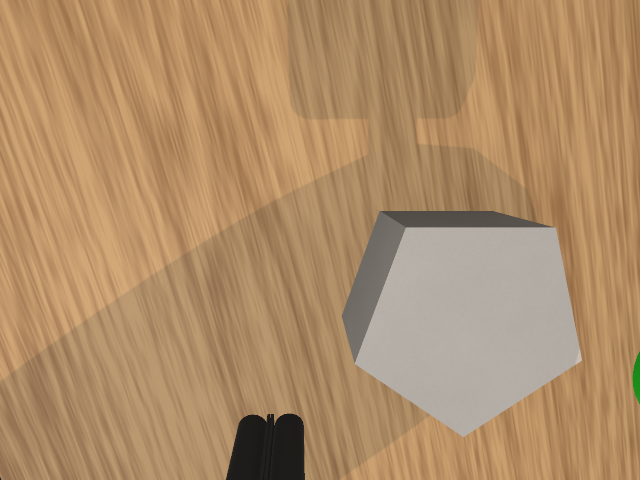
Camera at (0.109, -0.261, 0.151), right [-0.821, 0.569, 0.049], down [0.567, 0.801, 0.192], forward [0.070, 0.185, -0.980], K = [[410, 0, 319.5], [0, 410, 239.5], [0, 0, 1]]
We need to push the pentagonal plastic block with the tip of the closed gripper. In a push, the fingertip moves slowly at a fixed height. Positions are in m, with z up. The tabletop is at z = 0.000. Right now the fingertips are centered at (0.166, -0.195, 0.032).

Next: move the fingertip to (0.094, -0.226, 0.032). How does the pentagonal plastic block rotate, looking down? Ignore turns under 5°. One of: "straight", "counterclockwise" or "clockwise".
clockwise
